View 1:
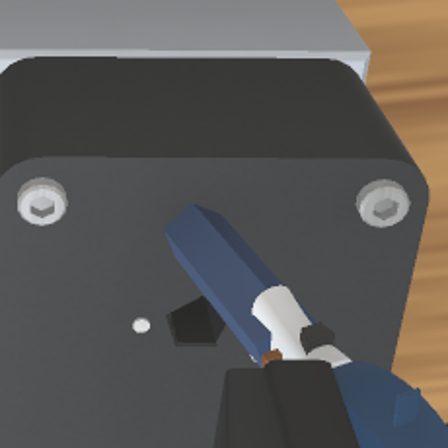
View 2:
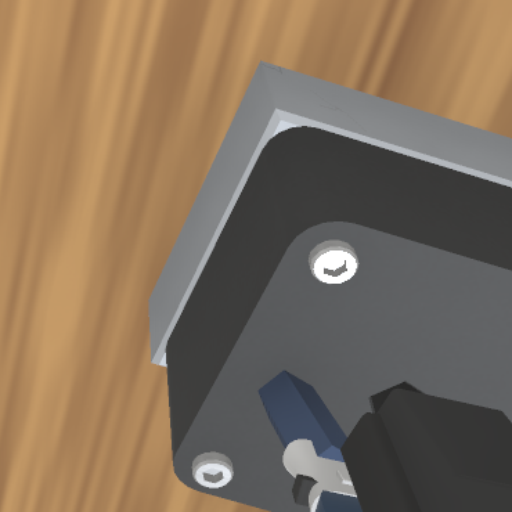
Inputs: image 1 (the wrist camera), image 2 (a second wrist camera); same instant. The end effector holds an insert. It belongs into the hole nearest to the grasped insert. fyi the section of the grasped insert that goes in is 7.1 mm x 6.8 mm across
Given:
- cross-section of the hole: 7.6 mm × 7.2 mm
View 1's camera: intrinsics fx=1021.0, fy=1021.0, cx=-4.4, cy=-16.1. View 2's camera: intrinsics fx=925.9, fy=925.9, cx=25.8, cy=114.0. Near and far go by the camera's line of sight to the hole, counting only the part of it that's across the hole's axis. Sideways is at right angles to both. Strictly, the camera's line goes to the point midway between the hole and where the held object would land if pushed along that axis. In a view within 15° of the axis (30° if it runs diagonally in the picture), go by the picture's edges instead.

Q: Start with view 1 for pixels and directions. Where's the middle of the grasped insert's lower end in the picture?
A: [190, 228]
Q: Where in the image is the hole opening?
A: [199, 324]
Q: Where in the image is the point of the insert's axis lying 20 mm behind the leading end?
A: [294, 353]
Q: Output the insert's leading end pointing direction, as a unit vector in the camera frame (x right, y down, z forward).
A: [-0.33, -0.39, 0.86]
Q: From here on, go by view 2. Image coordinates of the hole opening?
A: [400, 406]
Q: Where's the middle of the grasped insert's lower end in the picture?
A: [284, 395]
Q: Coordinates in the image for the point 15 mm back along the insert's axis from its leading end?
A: [321, 457]
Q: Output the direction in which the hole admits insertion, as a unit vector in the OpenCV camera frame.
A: [0.09, -0.47, 0.88]
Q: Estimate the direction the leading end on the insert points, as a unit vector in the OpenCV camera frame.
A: [-0.01, -0.17, 0.99]
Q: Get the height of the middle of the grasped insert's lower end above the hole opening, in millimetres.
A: 1.2
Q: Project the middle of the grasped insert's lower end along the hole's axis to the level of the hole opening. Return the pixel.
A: [283, 388]
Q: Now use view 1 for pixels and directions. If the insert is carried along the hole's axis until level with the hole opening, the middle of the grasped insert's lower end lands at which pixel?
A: [189, 221]
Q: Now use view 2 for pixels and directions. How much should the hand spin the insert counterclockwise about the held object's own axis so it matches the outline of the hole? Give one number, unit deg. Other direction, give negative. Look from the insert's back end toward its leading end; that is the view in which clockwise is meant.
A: -4
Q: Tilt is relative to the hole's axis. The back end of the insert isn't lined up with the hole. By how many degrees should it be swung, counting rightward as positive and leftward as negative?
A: -11°
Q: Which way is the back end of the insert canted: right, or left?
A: It's canted right.
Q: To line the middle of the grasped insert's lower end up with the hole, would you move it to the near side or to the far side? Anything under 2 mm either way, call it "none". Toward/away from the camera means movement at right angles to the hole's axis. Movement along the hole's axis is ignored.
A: far side
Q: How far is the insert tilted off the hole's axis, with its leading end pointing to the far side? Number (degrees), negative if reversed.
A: 16
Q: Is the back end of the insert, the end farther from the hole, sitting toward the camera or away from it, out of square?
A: Toward the camera
